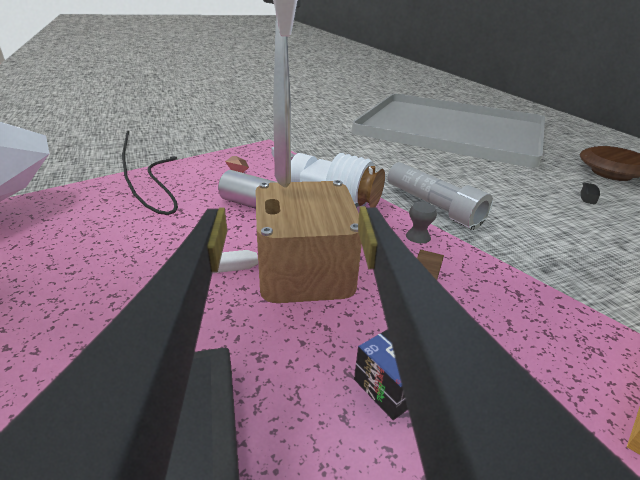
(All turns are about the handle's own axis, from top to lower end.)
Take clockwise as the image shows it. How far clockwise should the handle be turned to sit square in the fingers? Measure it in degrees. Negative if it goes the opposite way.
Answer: 28
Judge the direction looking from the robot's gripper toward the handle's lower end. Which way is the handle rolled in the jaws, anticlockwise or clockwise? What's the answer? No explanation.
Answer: anticlockwise
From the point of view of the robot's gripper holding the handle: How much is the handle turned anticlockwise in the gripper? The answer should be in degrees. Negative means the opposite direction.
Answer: 28
